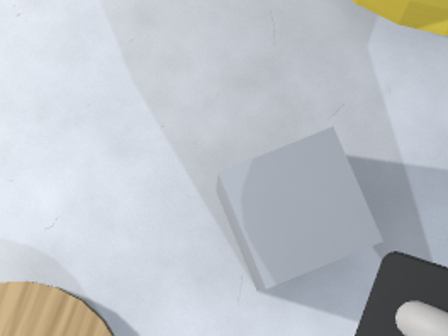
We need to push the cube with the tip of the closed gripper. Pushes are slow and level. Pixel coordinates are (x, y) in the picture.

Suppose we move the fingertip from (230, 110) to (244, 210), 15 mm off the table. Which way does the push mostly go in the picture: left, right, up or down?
down

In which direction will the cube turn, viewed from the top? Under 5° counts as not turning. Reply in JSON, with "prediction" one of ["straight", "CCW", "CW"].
{"prediction": "CCW"}
